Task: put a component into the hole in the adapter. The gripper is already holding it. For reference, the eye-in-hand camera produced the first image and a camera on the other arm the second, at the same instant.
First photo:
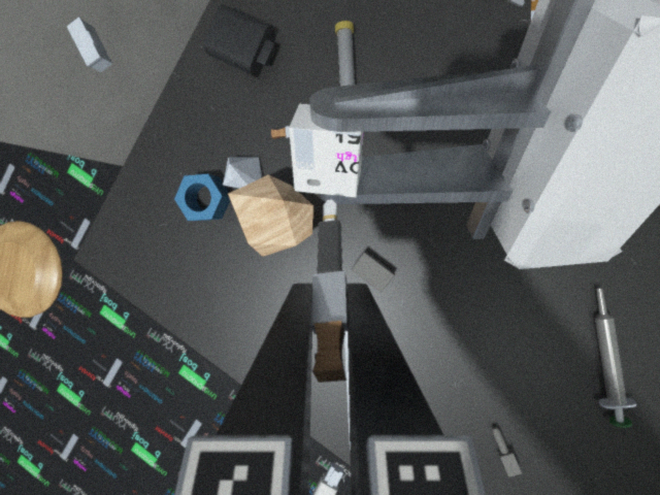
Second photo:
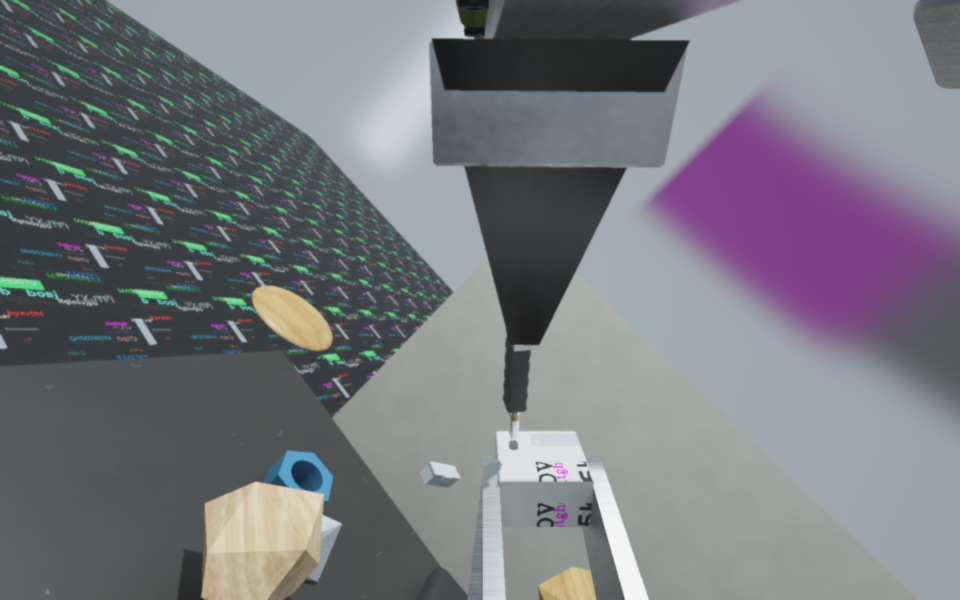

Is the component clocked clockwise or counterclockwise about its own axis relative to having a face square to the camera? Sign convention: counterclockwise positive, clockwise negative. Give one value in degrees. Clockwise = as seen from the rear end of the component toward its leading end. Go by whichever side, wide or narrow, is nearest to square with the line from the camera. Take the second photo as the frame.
16.9
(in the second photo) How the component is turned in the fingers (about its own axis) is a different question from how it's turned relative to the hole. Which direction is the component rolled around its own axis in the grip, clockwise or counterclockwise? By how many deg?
Counterclockwise, 10.1°
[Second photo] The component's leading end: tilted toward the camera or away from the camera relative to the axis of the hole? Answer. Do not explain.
Away
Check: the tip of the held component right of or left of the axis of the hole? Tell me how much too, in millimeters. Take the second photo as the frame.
Left, 0.3 mm
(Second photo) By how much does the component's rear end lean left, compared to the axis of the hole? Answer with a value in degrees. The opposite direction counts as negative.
-1.4
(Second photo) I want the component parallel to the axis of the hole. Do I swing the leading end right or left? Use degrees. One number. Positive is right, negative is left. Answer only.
1.4
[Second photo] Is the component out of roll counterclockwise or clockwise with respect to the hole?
Counterclockwise
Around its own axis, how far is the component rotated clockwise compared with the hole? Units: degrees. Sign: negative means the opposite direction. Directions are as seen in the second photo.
-10.1
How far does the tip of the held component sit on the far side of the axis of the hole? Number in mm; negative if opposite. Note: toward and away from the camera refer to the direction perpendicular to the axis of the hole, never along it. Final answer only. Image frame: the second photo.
-7.2
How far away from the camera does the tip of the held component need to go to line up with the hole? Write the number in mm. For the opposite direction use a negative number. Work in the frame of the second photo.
7.2
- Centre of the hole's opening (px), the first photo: (313, 182)
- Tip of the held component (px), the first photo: (330, 201)
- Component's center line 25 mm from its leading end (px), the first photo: (330, 256)
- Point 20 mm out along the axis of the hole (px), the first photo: (302, 221)
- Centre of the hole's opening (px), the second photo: (513, 445)
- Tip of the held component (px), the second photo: (512, 437)
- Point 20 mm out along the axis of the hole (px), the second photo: (515, 387)
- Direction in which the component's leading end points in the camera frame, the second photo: [-0.01, 0.90, 0.44]
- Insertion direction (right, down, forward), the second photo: [0.00, 0.96, 0.29]
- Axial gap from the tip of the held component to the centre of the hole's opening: 7.6 mm
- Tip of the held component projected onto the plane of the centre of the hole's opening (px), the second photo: (511, 460)
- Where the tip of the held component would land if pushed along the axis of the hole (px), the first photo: (333, 187)
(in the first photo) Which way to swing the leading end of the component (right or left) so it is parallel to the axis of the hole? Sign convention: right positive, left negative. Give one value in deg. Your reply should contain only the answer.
8.9
